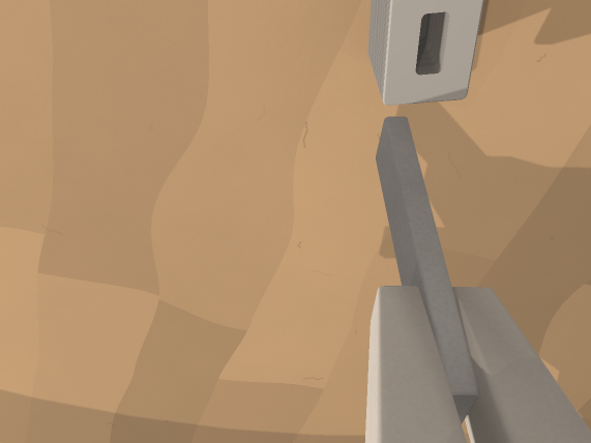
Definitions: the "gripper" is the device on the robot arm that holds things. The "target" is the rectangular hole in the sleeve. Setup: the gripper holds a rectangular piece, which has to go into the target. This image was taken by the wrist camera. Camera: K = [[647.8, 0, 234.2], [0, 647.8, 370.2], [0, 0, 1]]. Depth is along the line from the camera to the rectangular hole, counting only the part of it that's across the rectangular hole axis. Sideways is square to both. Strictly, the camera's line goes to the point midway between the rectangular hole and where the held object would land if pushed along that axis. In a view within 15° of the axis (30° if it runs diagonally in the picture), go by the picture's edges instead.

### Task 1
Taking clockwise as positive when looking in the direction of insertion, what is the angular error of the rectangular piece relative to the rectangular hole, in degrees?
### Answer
6°

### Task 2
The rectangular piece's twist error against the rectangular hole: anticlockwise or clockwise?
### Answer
The twist error is clockwise.

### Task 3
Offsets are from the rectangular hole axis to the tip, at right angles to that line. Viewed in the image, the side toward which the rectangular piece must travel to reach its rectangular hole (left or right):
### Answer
Right

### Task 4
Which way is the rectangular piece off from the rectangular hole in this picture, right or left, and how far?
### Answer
Left, 15 mm

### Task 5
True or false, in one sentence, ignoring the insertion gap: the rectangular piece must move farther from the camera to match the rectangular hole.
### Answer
False, it must not move farther from the camera.

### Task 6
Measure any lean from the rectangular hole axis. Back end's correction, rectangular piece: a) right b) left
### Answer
a

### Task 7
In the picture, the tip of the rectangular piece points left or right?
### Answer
right

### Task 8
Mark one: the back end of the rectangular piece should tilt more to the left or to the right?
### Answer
right

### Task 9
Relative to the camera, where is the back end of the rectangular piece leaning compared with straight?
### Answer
Away from the camera
